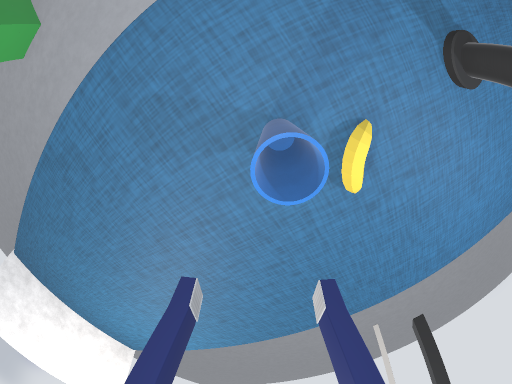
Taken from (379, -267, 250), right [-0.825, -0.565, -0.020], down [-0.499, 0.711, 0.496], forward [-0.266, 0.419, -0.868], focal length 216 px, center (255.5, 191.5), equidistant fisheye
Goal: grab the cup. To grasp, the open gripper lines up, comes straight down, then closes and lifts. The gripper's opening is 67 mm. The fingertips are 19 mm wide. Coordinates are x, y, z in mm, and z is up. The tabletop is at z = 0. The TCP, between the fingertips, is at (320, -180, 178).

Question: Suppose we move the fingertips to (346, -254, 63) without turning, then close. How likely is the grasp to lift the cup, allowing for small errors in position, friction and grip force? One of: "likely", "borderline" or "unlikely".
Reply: unlikely

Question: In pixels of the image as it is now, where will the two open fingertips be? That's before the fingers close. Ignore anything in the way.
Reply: (244, 113) and (321, 116)

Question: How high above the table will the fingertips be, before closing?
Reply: 63 mm

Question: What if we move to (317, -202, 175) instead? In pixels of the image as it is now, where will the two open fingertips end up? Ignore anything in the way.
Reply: (223, 266) and (345, 265)

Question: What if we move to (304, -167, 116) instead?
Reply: (225, 240) and (304, 241)

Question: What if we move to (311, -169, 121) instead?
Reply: (219, 240) and (301, 241)

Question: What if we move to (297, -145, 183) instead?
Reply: (208, 324) and (303, 325)

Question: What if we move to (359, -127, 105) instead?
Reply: (159, 230) and (227, 234)

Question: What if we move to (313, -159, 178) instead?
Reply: (197, 304) and (299, 307)

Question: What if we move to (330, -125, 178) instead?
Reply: (160, 310) and (248, 320)

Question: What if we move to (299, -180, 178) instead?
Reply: (231, 300) and (337, 297)
